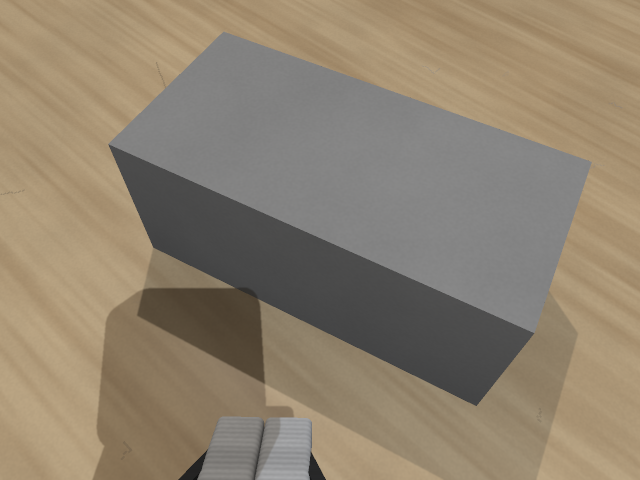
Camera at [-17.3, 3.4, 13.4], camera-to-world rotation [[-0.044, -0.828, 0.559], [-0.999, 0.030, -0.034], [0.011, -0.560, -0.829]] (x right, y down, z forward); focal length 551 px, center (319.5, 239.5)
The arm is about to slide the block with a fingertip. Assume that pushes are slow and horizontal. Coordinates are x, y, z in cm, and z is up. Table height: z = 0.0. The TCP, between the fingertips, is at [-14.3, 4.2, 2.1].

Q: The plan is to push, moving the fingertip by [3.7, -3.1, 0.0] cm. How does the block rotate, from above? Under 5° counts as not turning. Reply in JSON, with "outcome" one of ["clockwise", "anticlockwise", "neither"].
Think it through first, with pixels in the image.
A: The push goes from [265, 436] to [396, 269].
In the image, it goes mostly up.
The center of mass is at [344, 210].
The push's line passes right of the center of mass.
Pushing up, right of the center of mass, turns it counterclockwise.
Answer: {"outcome": "anticlockwise"}

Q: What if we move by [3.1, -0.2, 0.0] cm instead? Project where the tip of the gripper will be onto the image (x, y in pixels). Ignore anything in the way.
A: [274, 297]

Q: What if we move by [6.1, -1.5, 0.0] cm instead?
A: [324, 194]

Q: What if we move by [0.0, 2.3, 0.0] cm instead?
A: [146, 441]
